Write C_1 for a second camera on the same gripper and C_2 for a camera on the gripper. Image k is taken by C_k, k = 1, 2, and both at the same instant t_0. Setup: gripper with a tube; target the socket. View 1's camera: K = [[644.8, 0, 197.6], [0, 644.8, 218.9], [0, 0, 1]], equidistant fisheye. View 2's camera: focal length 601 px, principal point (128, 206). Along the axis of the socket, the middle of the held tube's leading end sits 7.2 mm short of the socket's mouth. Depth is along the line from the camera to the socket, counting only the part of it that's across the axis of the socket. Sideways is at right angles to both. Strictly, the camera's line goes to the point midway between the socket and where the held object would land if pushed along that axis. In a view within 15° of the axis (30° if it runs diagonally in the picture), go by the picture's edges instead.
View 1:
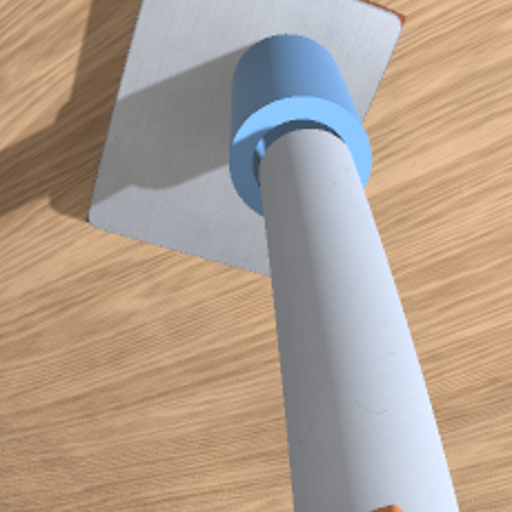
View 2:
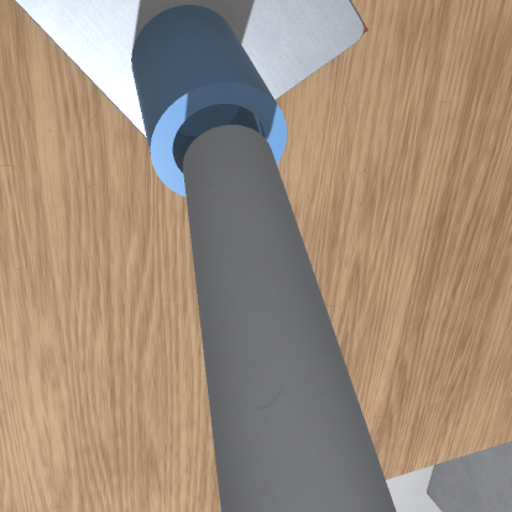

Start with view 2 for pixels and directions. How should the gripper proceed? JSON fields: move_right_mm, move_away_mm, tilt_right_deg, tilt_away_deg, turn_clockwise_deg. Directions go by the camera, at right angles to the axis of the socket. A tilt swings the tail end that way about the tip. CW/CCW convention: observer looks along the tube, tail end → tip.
{"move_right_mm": -0.4, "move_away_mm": -1.9, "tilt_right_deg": 5, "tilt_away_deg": 3, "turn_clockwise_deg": 0}
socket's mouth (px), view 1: (301, 164)
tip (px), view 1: (306, 170)
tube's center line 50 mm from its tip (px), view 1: (337, 312)
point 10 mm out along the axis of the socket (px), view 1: (304, 182)
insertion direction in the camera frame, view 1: [0.06, -0.53, 0.85]
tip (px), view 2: (227, 164)
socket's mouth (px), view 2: (218, 145)
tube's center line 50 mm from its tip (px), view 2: (257, 299)
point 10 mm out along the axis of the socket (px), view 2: (226, 165)
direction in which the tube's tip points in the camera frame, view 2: [0.01, -0.60, 0.80]
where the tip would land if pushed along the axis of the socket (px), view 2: (222, 150)
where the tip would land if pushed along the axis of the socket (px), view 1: (304, 158)
